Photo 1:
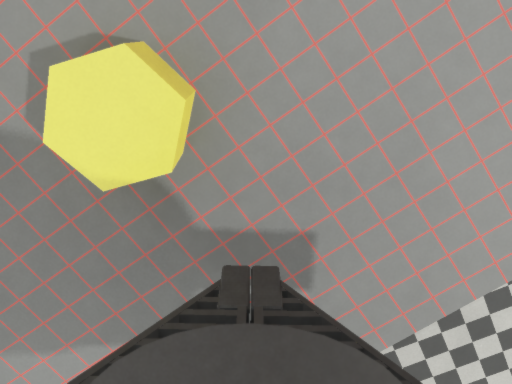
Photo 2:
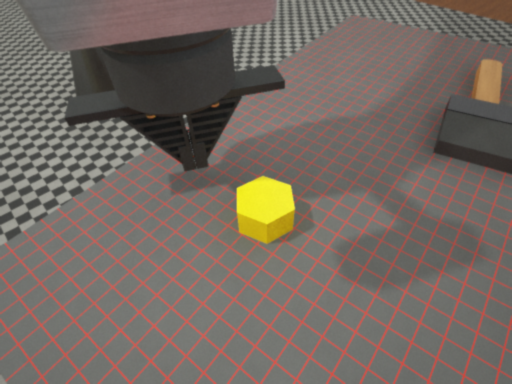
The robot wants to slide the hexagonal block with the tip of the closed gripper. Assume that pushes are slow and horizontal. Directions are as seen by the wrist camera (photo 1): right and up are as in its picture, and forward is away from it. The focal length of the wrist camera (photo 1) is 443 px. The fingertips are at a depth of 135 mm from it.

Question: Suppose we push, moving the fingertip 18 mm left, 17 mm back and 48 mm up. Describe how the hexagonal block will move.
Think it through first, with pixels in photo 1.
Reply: The push goes from (250, 291) to (180, 127).
In photo 1, it goes mostly up.
The center of mass is at (123, 114). Projected to the push's height, it's at (118, 118).
The push's line passes right of the center of mass.
Pushing up, right of the center of mass, turns it counterclockwise.
Answer: It slides, and turns counterclockwise by about 35° (seen from above).

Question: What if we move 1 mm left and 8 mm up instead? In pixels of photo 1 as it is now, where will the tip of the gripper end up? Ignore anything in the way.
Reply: (247, 266)

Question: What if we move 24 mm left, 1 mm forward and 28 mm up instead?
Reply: (171, 201)
